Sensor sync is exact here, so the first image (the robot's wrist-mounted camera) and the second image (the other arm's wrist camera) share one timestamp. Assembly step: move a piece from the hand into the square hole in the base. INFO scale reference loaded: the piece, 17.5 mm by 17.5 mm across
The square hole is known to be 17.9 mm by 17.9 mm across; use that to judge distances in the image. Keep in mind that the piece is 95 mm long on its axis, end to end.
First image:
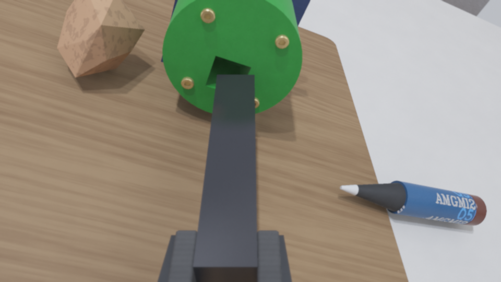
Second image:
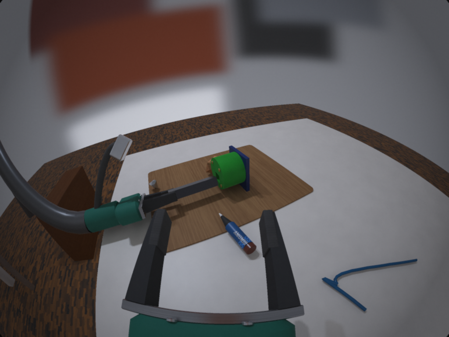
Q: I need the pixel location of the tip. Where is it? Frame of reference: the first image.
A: (236,90)
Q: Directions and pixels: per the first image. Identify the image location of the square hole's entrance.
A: (227,76)
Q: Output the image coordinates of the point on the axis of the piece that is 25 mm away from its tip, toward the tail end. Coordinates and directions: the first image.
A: (234,123)
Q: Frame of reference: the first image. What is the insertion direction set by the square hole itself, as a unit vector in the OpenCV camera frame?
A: [0.00, -0.68, 0.73]
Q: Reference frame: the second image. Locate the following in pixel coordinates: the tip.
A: (215,180)
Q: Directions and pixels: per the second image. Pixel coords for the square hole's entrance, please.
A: (217,177)
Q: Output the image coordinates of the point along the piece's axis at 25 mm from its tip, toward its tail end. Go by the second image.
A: (204,184)
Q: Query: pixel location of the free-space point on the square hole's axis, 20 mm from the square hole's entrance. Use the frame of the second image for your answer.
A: (208,180)
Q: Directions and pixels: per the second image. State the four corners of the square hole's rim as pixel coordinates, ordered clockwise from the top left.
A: (215,171), (219,175), (219,183), (216,178)
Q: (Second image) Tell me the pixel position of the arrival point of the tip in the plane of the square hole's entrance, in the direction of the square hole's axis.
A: (218,179)
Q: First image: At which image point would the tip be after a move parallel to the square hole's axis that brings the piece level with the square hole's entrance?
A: (236,83)
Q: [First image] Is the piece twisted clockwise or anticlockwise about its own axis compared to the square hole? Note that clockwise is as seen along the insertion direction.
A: Anticlockwise
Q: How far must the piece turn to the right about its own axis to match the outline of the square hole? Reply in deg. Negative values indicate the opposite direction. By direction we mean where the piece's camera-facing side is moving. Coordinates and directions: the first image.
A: 20
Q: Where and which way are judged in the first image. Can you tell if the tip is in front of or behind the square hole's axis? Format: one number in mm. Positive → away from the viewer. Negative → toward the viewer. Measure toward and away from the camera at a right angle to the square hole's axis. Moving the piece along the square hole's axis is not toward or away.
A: 3.3
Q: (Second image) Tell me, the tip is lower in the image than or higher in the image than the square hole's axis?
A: Lower
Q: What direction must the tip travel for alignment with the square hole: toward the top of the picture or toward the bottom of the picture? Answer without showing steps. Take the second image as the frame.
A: Up
